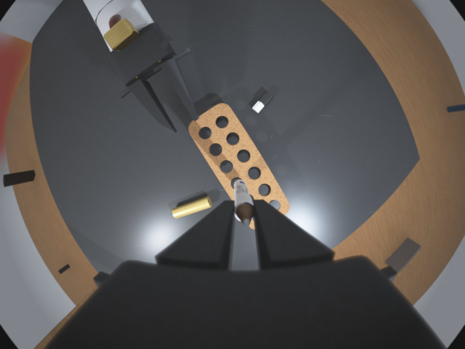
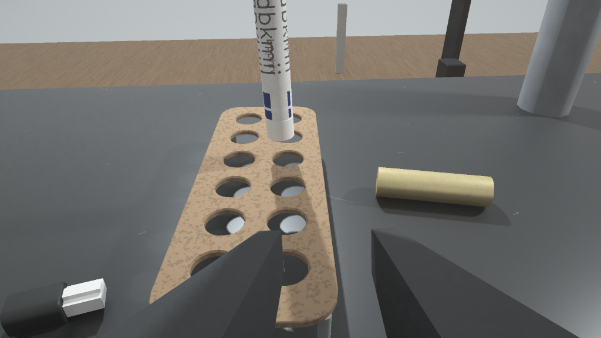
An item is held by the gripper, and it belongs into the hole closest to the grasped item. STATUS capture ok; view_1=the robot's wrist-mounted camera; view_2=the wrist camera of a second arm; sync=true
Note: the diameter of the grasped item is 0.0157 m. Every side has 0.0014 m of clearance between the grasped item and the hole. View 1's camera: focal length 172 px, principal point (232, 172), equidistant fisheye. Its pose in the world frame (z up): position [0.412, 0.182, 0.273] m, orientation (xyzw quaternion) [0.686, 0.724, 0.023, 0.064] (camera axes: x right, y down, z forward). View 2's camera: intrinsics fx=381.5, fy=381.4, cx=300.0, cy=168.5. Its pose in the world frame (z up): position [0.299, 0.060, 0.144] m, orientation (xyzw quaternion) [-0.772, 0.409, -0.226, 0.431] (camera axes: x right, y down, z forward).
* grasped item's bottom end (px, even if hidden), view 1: (239, 185)
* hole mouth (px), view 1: (237, 183)
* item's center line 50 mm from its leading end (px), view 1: (241, 193)
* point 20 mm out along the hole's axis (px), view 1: (236, 186)
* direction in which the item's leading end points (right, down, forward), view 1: [0.01, -0.12, 0.99]
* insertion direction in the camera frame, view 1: [0.06, -0.12, 0.99]
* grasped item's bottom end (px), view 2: (280, 136)
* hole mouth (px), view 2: (287, 158)
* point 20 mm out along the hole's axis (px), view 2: (287, 127)
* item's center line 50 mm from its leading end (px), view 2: (273, 48)
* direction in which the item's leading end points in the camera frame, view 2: [0.05, 0.86, 0.51]
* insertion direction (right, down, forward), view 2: [0.00, 0.85, 0.53]
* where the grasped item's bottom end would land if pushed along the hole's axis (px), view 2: (281, 156)
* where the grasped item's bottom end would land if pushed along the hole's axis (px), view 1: (240, 183)
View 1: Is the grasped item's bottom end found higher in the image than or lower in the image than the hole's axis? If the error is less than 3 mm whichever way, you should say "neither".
neither
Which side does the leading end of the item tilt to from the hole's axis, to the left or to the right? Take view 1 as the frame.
left
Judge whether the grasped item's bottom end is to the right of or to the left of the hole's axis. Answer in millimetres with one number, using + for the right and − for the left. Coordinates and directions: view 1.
4
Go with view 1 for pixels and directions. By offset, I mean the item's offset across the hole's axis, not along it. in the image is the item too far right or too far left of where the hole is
too far right
